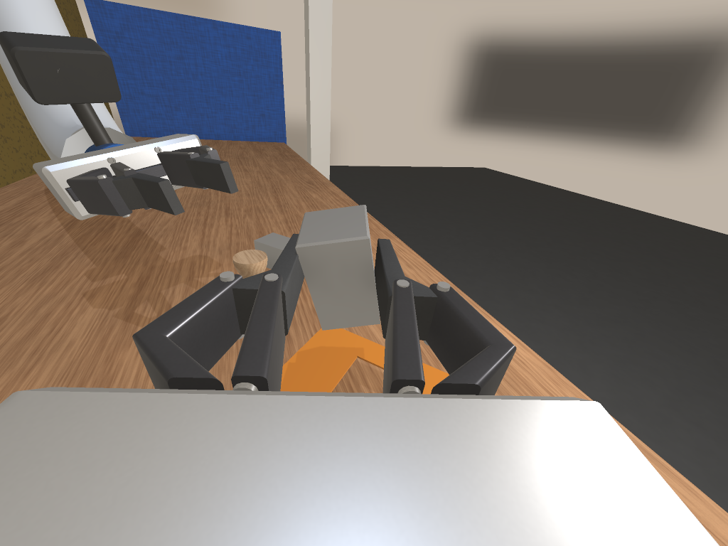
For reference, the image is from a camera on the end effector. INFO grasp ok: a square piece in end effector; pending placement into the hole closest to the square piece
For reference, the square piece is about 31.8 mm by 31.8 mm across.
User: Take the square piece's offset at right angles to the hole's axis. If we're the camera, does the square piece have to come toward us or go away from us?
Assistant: toward us
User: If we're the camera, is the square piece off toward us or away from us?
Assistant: away from us
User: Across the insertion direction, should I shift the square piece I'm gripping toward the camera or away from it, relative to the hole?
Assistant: I should shift it toward the camera.
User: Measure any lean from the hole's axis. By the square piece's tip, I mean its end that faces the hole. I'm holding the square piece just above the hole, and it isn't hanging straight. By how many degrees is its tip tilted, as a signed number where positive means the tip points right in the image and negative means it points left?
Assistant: 10.8°
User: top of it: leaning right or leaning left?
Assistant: left
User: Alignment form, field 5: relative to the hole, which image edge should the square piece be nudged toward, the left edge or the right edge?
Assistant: Right edge
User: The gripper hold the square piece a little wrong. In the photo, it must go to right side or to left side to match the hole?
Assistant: Right side
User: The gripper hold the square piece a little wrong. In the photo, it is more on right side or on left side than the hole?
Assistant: Left side
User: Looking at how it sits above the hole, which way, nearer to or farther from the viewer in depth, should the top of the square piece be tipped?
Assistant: Away from the viewer
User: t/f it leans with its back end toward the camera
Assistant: true
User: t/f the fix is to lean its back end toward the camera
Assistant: false
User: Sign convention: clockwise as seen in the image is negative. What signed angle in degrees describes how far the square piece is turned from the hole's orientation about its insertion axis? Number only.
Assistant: 29.7
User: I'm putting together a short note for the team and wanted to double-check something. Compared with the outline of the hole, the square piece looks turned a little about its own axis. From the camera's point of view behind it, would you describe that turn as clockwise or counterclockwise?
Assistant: Counterclockwise
